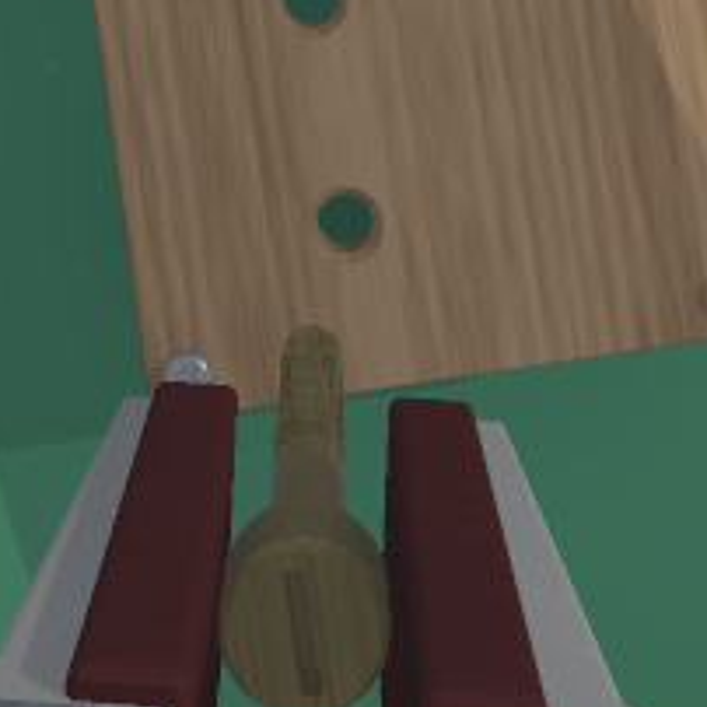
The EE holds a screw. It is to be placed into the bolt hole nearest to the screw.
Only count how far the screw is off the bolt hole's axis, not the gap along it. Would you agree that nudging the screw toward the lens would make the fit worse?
No

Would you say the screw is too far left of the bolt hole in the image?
Yes

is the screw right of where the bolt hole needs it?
no

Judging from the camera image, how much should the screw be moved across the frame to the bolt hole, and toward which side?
4 mm toward the right
